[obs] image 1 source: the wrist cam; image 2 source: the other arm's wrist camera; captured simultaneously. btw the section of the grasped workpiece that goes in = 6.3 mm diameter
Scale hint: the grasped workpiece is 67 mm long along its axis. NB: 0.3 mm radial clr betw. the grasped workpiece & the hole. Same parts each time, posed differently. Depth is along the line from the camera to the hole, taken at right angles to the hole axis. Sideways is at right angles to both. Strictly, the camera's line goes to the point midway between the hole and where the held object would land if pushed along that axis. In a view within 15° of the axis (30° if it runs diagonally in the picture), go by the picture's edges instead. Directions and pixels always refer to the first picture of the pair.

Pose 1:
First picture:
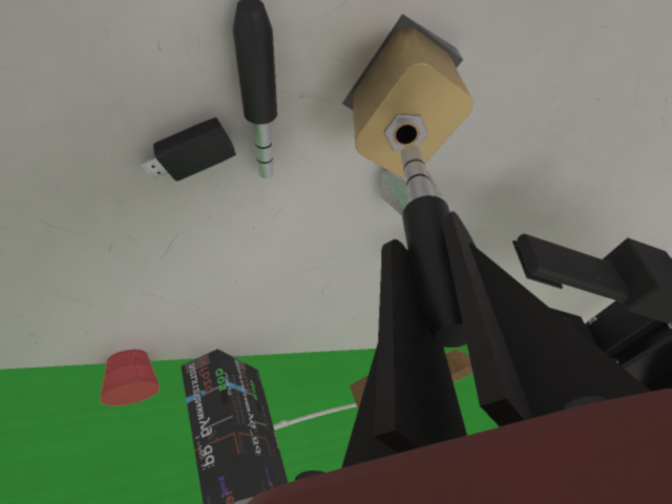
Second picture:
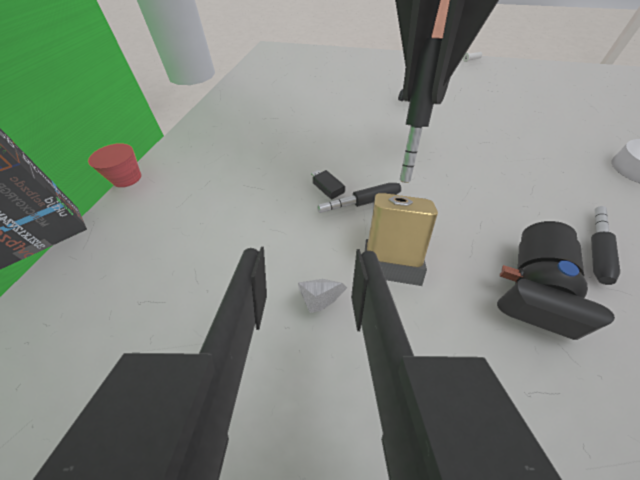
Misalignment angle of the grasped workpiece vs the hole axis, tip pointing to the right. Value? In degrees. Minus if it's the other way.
0.0
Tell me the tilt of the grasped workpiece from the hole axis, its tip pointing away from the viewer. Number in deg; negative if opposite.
0.0
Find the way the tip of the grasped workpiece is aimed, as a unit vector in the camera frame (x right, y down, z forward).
[0.00, -0.69, 0.73]

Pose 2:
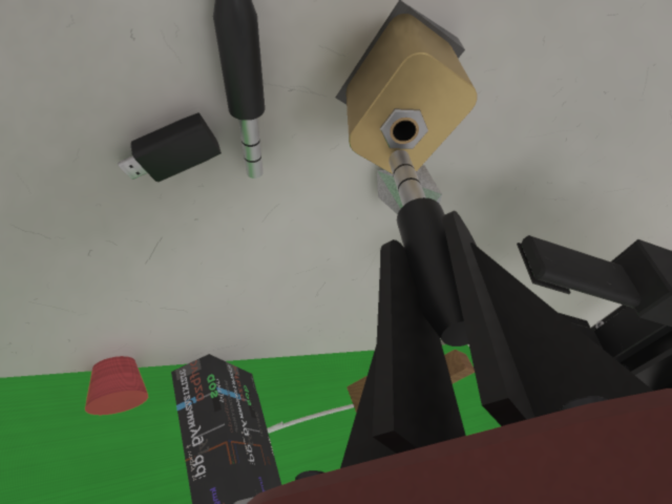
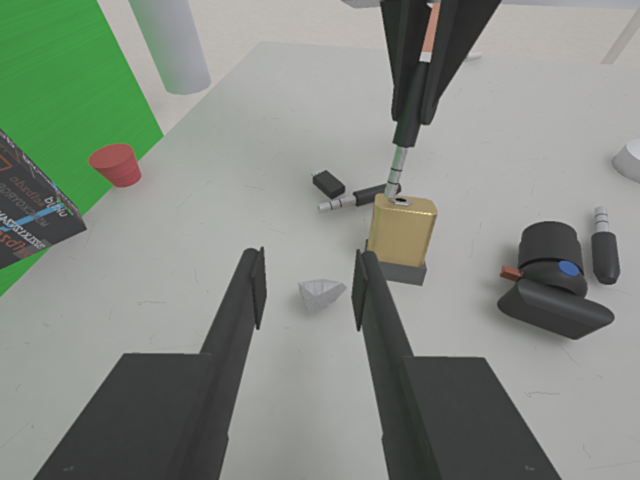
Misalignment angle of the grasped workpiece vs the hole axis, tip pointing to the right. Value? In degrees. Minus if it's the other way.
-4.1
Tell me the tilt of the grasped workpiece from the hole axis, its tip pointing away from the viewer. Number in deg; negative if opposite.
1.3
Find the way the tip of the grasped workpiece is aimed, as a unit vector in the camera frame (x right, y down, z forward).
[-0.07, -0.66, 0.75]

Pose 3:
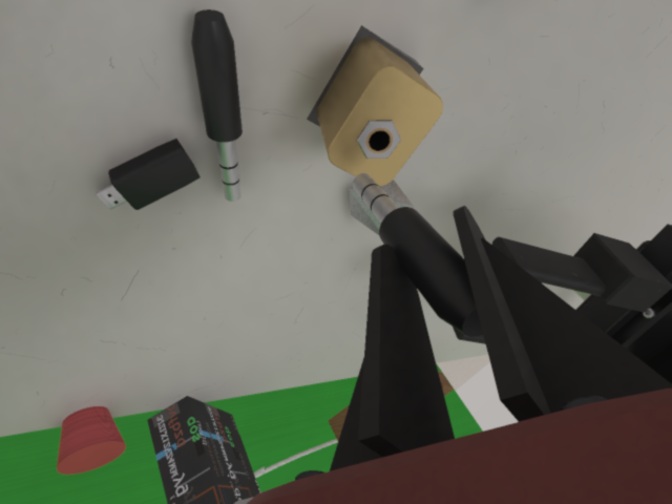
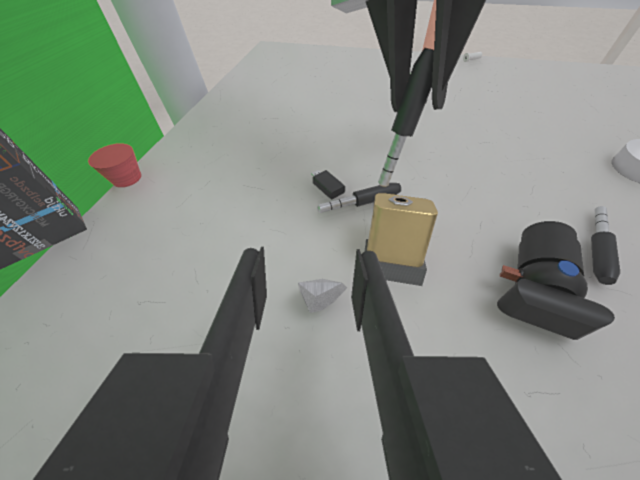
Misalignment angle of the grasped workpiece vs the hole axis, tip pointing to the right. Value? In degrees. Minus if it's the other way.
-10.5
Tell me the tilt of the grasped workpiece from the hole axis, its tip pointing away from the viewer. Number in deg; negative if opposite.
1.4
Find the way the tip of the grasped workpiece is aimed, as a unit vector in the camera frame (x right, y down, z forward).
[-0.29, -0.52, 0.80]

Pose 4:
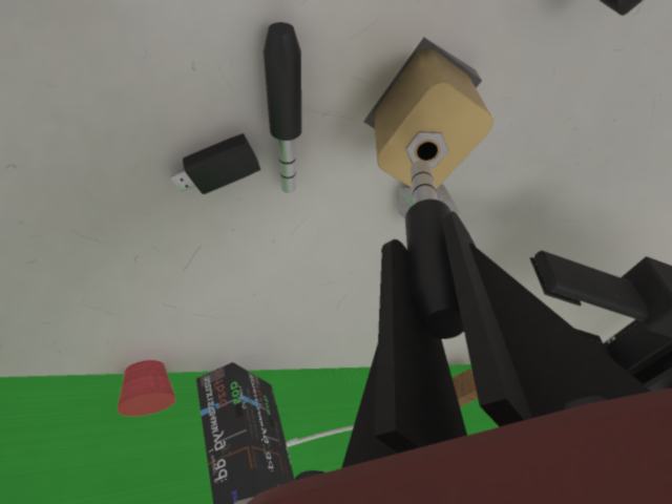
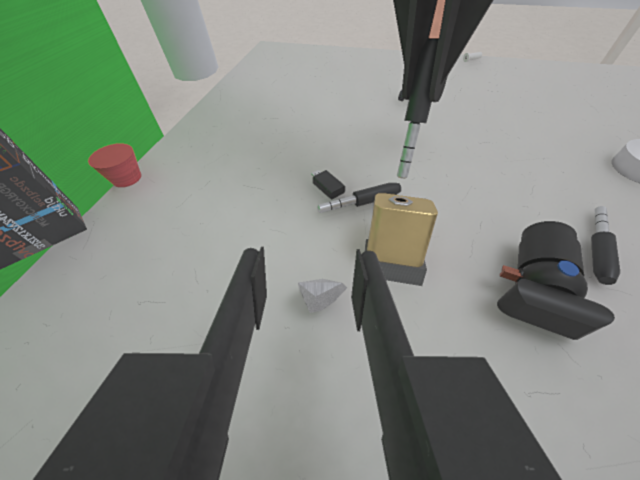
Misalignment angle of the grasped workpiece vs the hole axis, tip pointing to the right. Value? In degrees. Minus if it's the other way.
1.4
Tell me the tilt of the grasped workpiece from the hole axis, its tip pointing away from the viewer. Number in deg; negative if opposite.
5.7
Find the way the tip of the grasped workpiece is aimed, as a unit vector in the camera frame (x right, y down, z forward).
[0.09, -0.58, 0.81]
